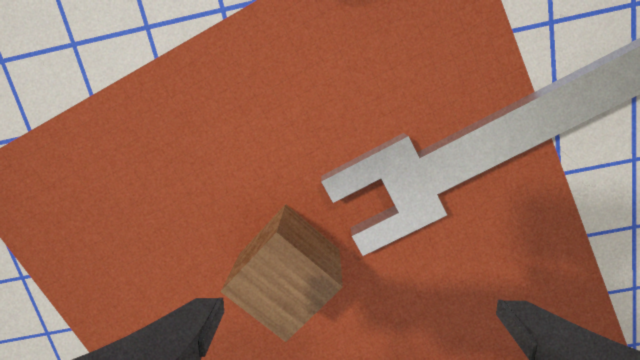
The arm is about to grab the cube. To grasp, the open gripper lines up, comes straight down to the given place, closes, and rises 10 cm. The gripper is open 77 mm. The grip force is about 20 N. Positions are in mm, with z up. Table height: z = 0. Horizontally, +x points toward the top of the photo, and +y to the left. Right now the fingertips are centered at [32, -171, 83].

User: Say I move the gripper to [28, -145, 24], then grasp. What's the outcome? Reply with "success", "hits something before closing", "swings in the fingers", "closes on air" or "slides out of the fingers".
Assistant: slides out of the fingers
